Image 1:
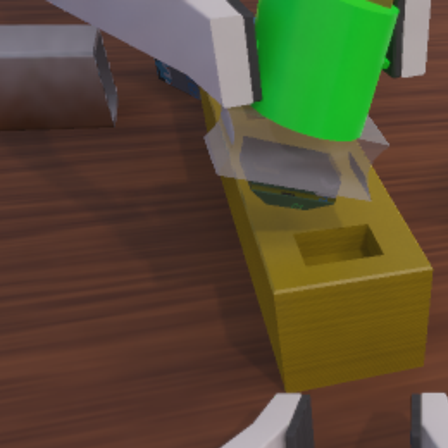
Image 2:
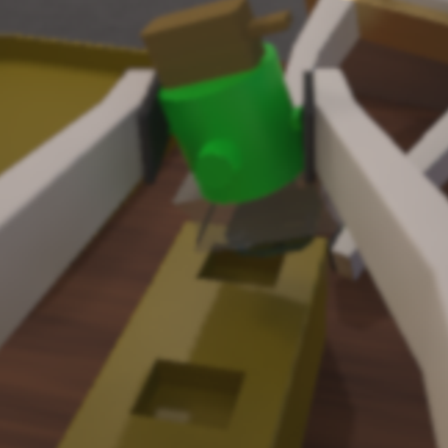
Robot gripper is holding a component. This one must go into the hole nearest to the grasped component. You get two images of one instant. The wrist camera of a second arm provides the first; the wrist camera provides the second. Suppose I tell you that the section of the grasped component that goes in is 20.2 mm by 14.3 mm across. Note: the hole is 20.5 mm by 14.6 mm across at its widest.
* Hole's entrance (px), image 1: [338, 244]
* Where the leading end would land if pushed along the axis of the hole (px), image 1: [287, 241]
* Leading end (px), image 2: [285, 244]

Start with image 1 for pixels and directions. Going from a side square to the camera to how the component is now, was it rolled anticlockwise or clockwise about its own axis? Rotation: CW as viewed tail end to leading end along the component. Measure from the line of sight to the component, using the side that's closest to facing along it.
Anticlockwise
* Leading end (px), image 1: [282, 200]
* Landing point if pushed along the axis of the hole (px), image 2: [285, 282]

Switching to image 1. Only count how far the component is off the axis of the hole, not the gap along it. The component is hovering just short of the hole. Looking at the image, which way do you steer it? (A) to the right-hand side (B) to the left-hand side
A

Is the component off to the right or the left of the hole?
It's off to the left.
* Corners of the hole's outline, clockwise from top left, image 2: [213, 242], [287, 251], [274, 289], [195, 278]

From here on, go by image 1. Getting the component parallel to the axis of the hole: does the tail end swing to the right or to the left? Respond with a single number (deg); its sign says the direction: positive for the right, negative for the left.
-17
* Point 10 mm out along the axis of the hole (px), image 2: [241, 233]
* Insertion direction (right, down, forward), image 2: [-0.01, 0.90, 0.44]
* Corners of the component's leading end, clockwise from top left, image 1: [260, 189], [298, 196], [305, 210], [266, 204]
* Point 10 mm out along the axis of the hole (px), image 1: [337, 210]

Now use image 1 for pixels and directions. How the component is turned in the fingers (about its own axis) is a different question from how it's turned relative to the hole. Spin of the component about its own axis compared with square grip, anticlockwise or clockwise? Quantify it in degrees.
Clockwise, 11°
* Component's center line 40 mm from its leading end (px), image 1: [324, 25]
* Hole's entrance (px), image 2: [242, 264]
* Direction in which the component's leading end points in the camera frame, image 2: [0.30, 0.87, 0.38]

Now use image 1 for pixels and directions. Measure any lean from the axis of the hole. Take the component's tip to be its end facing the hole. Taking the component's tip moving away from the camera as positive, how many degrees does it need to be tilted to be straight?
4°

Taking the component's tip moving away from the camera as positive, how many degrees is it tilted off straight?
-4°
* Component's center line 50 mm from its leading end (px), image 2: [212, 61]

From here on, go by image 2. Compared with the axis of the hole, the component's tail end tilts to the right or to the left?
Left

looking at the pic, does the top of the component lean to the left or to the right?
left

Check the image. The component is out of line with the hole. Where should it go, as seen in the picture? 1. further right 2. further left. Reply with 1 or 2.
2

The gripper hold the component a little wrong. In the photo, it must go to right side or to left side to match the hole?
Left side
